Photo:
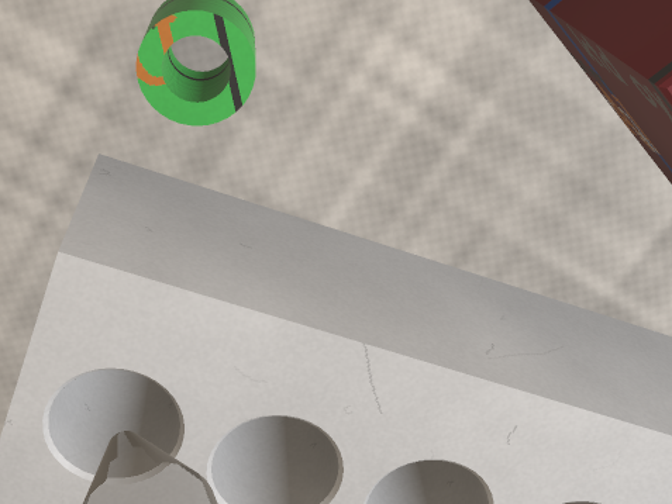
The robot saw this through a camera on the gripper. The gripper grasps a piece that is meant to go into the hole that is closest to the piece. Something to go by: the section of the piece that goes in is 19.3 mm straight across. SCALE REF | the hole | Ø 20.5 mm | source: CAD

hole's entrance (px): (113, 428)
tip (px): (124, 444)
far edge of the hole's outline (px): (103, 480)
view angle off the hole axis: 38 degrees
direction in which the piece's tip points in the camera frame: [-0.32, -0.34, 0.88]
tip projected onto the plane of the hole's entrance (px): (127, 425)

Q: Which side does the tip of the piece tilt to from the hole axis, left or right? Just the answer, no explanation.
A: left

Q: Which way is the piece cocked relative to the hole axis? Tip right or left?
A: left

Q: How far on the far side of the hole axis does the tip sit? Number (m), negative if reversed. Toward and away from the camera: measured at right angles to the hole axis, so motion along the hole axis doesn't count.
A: -0.001

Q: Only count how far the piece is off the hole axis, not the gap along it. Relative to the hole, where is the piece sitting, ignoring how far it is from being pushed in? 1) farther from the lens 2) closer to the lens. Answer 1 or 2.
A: 2

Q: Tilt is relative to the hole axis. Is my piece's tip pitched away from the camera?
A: Yes.

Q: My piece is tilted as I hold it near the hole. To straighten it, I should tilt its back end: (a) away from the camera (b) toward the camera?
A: a
